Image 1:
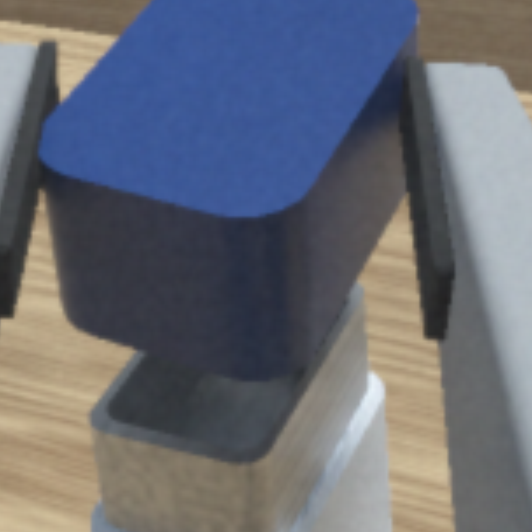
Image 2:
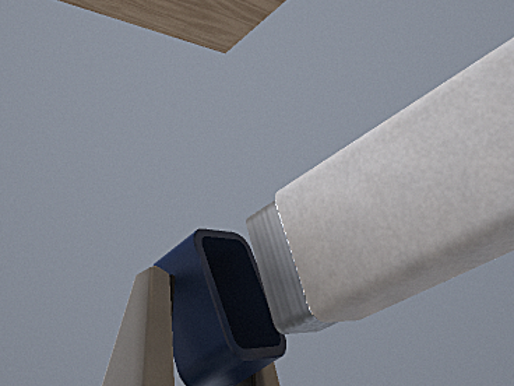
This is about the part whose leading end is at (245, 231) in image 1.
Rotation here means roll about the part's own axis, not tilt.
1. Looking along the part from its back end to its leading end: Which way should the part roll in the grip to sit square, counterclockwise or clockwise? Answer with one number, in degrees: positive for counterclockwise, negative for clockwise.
+23

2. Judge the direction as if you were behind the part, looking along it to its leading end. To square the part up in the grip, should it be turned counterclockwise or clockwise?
counterclockwise

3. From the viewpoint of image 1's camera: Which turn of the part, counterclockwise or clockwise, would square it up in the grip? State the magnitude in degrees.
23 degrees counterclockwise

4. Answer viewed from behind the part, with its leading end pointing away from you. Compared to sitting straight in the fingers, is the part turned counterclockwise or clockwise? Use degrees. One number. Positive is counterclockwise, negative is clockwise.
-23
